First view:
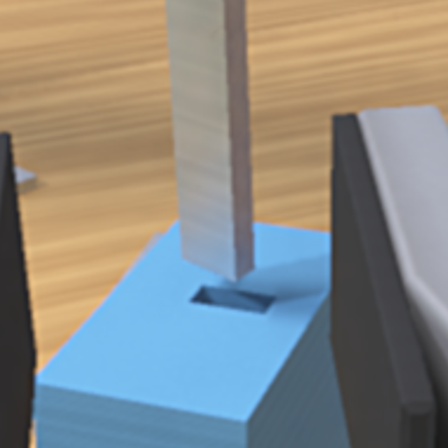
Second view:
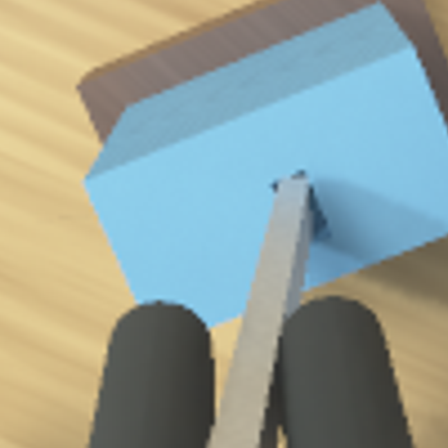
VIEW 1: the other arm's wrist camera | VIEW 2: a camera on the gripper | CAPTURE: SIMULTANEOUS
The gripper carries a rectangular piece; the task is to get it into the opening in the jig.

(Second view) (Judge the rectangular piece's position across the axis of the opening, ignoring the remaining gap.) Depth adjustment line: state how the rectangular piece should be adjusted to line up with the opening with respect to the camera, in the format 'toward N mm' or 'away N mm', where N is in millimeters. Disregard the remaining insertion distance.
away 1.7 mm

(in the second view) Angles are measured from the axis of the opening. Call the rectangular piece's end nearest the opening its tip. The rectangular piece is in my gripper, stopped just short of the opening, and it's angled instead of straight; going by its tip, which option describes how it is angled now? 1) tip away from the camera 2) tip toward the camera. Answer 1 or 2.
2

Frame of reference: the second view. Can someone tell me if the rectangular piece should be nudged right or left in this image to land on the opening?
It should be nudged right.

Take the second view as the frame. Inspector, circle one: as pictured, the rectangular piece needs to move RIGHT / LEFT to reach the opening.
Right

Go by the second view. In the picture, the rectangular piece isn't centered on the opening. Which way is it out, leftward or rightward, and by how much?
Leftward, 0.7 mm

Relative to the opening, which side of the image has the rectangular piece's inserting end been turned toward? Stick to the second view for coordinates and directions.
Right

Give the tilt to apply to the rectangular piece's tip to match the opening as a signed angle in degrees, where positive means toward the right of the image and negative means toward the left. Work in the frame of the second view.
-5°

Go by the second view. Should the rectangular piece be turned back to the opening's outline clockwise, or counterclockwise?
counterclockwise
